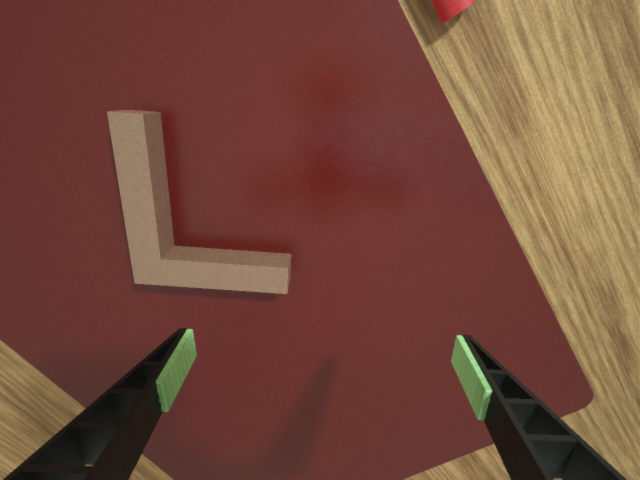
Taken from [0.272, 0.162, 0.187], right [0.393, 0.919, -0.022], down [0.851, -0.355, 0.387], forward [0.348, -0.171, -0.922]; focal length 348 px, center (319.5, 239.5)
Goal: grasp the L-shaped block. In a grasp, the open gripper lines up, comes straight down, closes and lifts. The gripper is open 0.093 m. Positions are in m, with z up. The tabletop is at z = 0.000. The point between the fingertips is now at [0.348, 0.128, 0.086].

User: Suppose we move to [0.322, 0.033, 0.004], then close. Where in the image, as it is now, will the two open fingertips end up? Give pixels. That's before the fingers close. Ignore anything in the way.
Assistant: [84, 266] and [238, 270]

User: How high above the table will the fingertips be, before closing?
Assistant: 0.004 m

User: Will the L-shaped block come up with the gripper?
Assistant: No.
